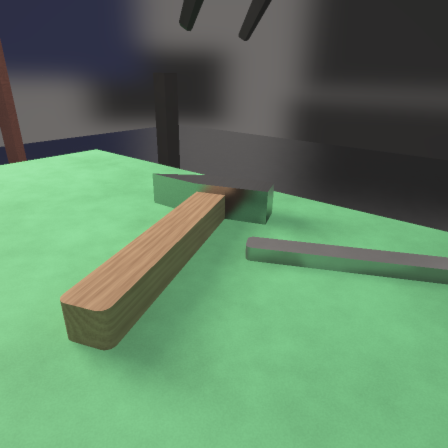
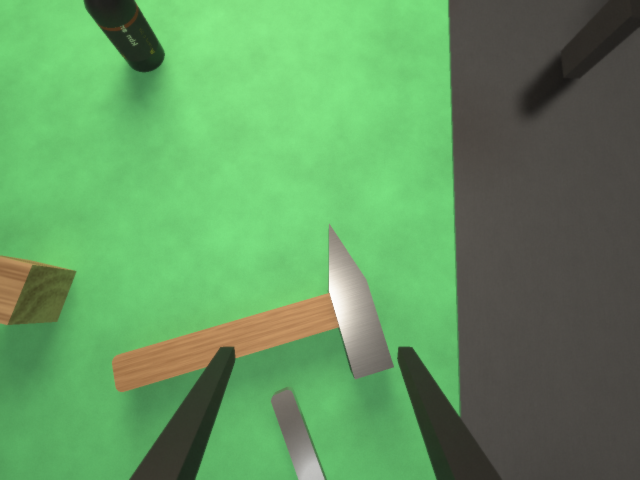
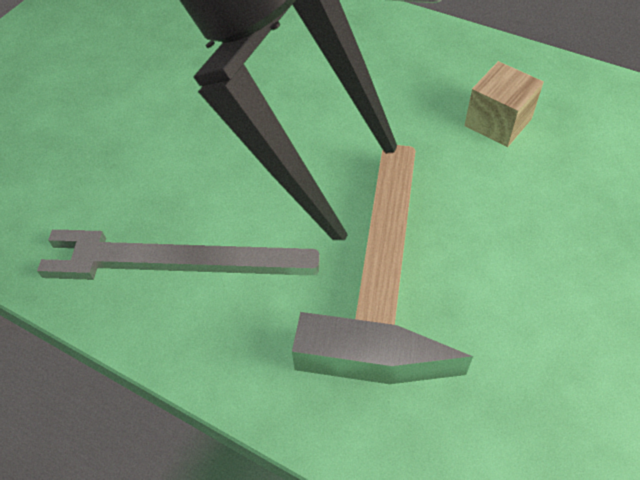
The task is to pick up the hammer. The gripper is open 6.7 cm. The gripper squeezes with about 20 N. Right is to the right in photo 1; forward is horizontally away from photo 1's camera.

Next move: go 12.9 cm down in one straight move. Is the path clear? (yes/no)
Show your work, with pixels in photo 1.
Path of the gripper's tip: [216, 34] to [215, 201]
Height above the table: 15.3 cm to 2.4 cm
After 12.0 cm, a finger hits the hammer at [238, 184].
Answer: no
